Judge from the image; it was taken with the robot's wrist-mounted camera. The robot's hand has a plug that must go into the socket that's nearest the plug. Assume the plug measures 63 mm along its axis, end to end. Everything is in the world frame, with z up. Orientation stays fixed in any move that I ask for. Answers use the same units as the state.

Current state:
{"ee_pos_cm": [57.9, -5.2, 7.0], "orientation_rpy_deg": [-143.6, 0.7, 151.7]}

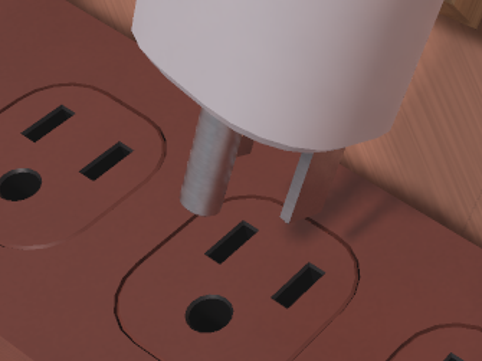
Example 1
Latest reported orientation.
[-143.6, 0.7, 151.7]
